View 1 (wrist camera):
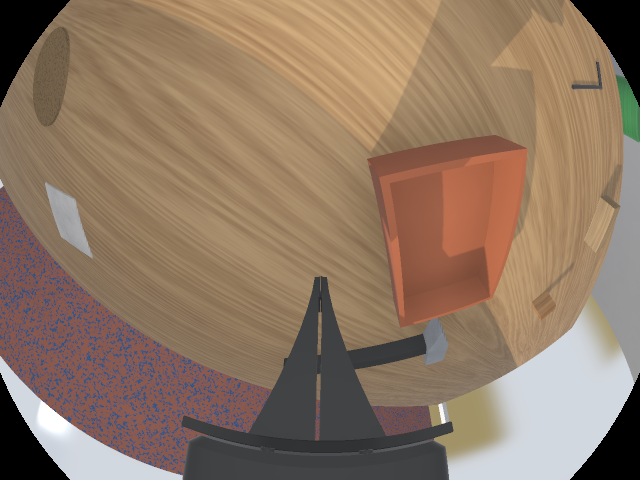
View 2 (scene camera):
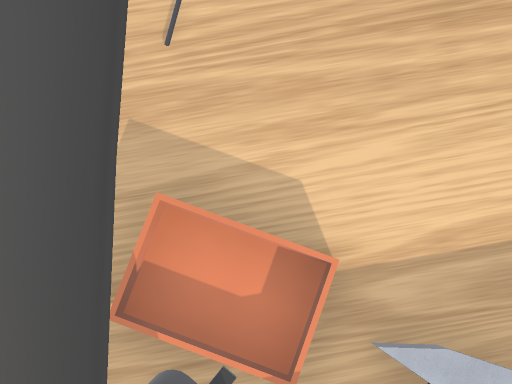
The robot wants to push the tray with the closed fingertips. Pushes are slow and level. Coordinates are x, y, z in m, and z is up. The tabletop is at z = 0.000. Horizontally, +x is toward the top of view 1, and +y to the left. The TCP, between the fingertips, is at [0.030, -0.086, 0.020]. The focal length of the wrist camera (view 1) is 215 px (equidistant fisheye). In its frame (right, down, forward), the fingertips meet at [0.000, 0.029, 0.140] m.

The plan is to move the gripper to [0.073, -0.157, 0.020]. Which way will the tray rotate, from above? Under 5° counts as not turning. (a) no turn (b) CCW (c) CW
c

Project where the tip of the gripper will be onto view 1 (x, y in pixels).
[440, 231]

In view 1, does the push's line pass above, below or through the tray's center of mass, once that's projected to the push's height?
Above it
